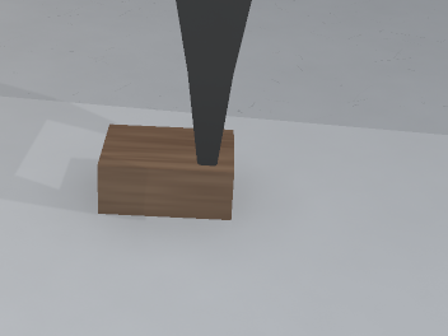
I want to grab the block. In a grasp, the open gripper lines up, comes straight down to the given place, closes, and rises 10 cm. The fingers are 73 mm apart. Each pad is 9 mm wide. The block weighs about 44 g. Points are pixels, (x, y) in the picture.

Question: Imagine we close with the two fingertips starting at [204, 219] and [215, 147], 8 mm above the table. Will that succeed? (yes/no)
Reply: yes
